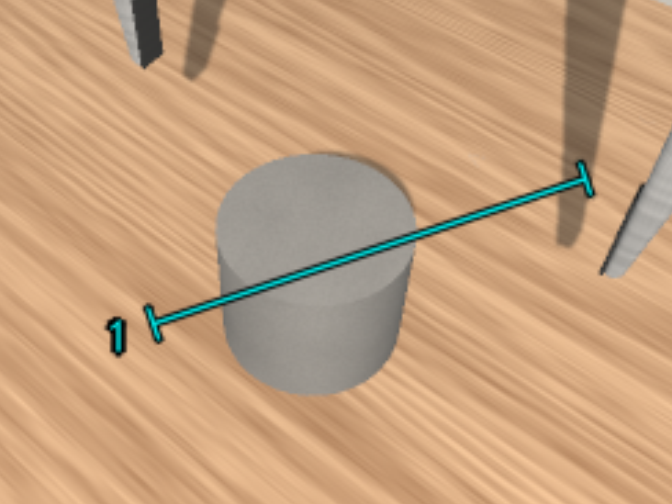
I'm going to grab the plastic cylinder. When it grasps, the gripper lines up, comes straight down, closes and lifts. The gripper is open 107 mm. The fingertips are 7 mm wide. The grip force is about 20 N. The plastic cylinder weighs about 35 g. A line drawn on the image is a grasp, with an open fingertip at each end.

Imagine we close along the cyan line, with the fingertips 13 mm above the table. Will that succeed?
Yes.
